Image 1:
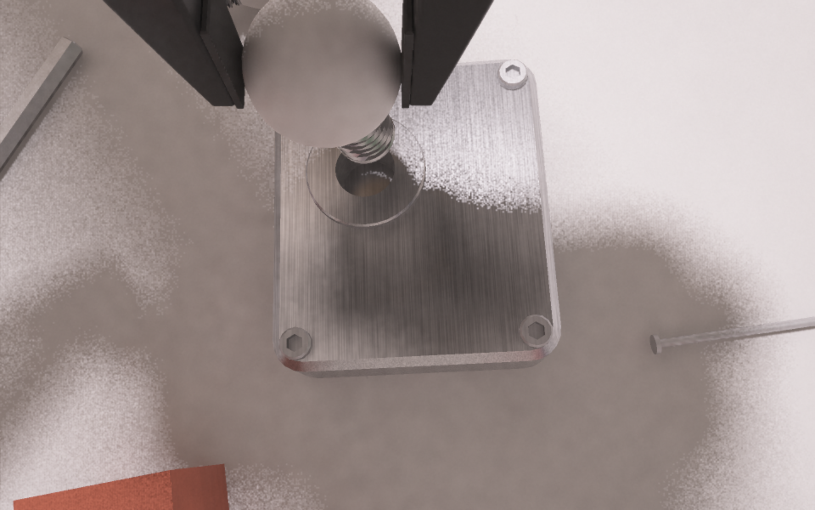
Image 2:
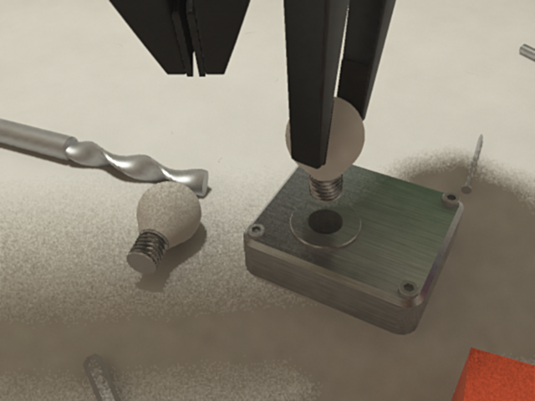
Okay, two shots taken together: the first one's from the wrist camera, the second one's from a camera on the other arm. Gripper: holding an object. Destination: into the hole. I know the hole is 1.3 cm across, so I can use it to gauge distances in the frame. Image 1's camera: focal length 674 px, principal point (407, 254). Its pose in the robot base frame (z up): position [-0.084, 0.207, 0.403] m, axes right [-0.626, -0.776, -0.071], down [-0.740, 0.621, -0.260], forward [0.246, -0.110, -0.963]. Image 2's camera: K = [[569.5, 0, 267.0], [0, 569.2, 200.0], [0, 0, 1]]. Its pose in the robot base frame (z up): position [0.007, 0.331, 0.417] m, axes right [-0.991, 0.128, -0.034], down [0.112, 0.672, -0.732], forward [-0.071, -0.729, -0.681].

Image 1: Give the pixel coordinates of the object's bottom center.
(367, 136)
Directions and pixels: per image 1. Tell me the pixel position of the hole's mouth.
(365, 168)
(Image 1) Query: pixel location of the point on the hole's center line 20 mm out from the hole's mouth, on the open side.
(350, 127)
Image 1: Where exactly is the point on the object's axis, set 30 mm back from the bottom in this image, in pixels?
(316, 57)
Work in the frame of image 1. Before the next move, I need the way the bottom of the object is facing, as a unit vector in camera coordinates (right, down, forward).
[0.20, 0.24, 0.95]
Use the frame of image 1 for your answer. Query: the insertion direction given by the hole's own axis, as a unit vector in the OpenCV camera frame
[0.07, 0.26, 0.96]
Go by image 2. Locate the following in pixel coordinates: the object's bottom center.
(326, 191)
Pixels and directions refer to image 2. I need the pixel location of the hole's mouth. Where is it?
(325, 221)
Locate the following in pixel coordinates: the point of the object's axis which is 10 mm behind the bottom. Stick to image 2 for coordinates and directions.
(325, 171)
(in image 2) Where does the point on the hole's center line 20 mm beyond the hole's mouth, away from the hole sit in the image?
(327, 180)
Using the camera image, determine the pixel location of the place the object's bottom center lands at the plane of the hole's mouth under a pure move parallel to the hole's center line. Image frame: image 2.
(324, 216)
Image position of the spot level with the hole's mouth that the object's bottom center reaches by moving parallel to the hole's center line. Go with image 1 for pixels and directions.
(374, 162)
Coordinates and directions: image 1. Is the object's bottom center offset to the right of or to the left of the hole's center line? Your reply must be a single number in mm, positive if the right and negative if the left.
2.4
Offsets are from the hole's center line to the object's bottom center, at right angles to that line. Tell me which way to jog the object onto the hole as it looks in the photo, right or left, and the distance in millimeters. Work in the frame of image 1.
Left, 2.4 millimeters
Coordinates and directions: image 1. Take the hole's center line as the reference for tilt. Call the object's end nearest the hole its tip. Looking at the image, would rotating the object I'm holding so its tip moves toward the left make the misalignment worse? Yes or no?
No
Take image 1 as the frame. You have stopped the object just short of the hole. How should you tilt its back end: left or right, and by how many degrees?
Right, 8°
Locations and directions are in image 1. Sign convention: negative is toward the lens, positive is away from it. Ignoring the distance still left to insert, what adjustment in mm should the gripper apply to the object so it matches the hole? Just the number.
-0.6
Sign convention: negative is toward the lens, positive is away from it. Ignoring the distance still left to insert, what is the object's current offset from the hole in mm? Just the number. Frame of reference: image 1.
0.6
